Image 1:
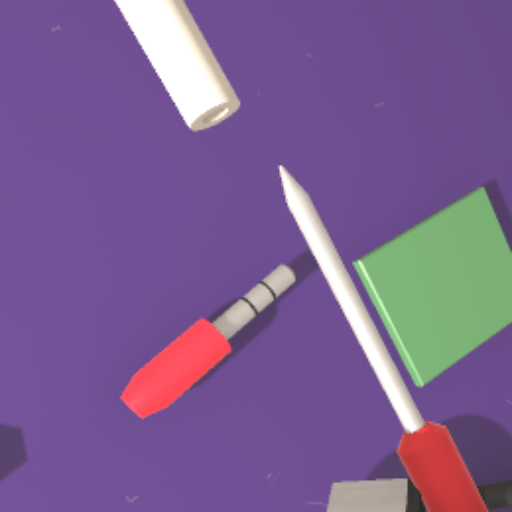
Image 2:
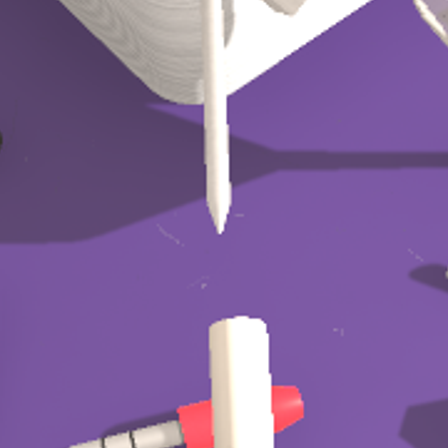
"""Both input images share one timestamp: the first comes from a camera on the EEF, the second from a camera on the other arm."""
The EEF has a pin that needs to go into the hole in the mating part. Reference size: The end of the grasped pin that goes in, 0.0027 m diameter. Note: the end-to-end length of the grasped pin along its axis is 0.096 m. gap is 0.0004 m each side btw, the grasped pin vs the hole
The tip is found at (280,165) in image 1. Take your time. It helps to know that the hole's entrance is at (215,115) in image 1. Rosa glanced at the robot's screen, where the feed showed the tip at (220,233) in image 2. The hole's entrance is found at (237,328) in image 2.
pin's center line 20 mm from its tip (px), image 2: (214,88)
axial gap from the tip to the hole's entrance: 9.3 mm
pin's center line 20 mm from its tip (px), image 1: (360,320)
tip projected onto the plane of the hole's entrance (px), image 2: (223,309)
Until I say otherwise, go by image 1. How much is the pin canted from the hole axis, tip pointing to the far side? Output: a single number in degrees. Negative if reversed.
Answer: -3
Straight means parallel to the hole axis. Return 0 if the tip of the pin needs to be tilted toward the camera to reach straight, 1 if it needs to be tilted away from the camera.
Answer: 1
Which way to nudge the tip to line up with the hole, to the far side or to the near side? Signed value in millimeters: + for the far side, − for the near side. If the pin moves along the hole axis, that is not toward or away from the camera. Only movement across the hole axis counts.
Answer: 5.3
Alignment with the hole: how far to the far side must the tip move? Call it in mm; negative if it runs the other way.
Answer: 5.3
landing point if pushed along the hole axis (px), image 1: (237,88)
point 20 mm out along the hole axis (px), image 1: (301,266)
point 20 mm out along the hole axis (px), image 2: (229,177)
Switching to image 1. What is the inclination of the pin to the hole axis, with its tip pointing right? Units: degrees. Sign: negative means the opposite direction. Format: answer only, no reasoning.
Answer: 2
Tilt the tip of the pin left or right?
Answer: Left
